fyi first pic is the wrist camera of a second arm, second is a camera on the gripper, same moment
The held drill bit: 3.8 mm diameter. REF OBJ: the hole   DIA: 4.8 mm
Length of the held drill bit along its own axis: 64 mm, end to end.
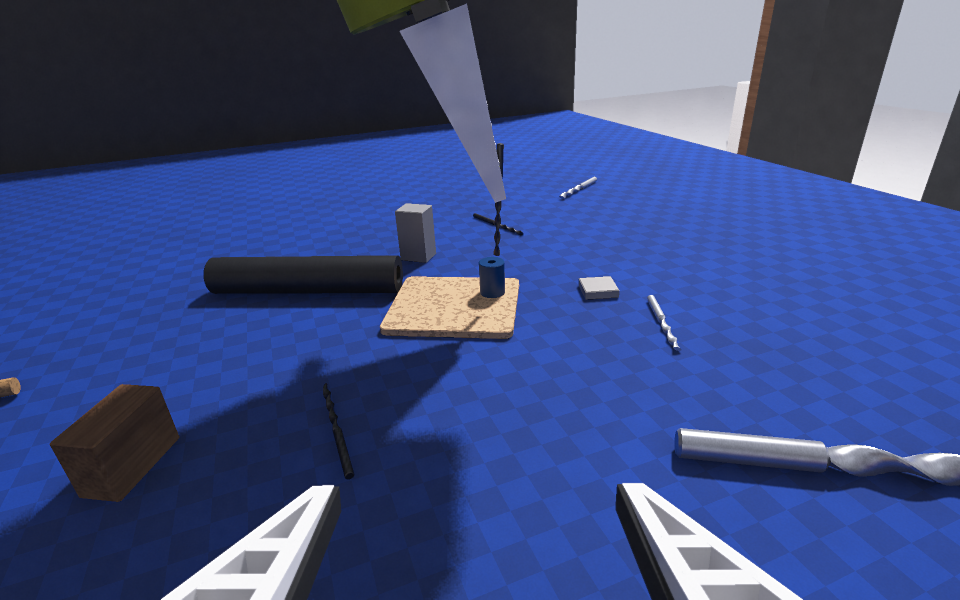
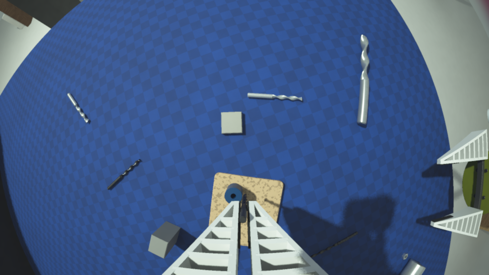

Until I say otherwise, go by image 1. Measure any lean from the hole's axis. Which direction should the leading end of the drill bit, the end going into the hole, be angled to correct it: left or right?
right
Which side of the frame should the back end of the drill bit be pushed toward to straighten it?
Left
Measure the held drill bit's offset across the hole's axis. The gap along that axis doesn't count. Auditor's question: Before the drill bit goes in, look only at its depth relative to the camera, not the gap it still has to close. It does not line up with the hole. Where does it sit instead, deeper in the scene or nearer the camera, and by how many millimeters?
Nearer the camera, 10.3 mm
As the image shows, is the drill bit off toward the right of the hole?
Yes
